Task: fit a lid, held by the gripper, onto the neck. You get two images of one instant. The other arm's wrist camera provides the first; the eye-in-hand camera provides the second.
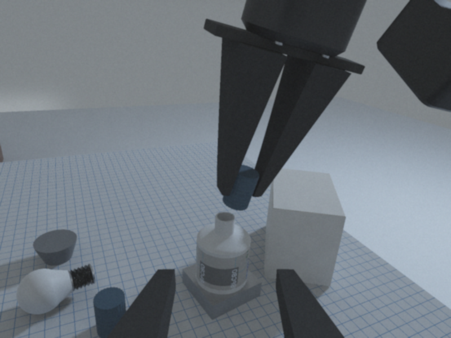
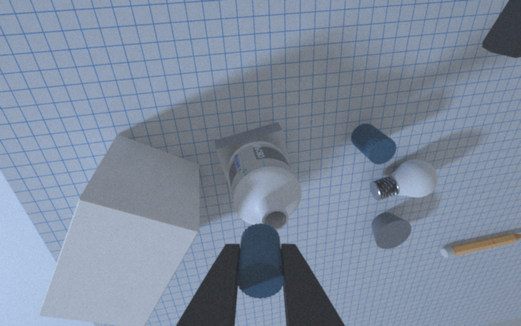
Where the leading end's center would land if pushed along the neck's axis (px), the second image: [257, 229]
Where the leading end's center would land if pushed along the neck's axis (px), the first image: [234, 211]
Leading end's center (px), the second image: [260, 239]
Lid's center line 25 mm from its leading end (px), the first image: [244, 175]
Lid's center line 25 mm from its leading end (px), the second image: [260, 275]
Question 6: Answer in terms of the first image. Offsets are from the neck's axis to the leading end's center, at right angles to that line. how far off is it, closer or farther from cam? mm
farther, 8.8 mm
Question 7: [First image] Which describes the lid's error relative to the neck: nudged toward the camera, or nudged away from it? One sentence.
It's nudged away from the camera.
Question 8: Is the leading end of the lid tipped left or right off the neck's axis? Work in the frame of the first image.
Left
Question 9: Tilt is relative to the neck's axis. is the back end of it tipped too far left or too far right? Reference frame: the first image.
right
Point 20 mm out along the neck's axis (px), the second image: [285, 247]
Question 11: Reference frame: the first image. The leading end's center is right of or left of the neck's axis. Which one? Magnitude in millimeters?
Right, 6.8 mm
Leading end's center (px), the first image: [235, 202]
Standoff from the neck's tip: 7.6 mm
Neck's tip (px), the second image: [275, 220]
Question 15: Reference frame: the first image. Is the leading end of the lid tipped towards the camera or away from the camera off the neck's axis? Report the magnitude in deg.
Away, 3°
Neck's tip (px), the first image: [225, 216]
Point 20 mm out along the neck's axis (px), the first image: [226, 193]
